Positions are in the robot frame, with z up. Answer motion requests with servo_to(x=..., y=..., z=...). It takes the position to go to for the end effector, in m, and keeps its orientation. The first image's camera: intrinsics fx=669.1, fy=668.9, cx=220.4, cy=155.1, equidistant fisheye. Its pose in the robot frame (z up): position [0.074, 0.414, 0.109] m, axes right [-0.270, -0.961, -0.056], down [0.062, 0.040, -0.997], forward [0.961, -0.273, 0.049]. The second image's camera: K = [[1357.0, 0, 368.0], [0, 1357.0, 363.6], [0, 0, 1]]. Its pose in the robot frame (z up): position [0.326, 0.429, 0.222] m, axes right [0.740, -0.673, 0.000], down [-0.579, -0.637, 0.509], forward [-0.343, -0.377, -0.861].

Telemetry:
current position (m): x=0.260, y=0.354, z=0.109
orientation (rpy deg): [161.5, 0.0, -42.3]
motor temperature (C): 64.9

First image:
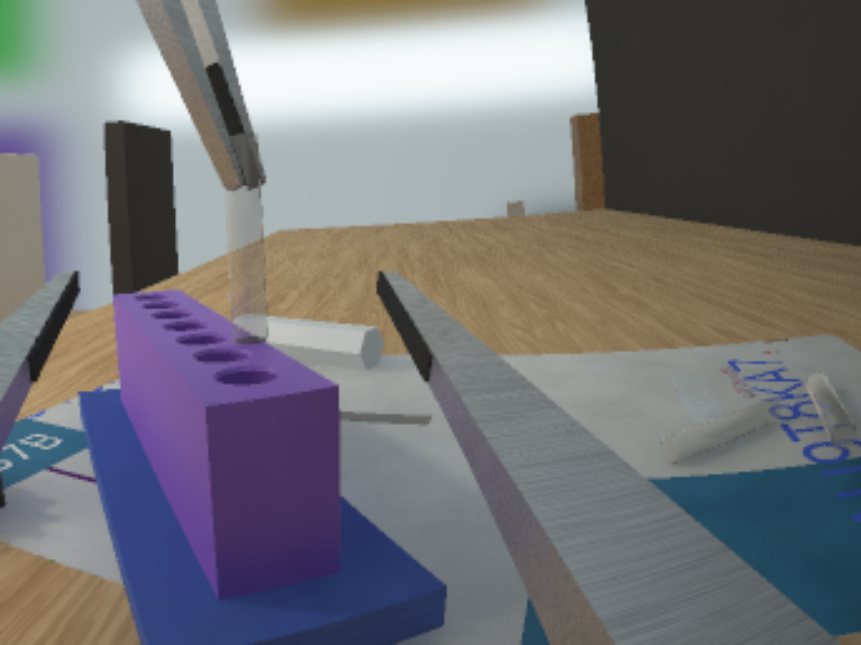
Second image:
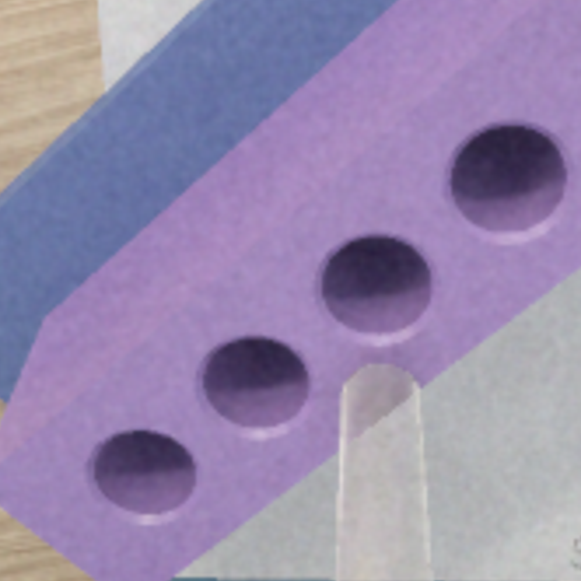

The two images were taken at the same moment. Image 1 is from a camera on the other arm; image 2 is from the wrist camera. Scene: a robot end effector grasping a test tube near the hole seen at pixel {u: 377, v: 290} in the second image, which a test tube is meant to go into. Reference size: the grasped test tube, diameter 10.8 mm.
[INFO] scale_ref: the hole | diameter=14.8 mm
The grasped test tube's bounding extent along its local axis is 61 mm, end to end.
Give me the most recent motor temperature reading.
64.9 C
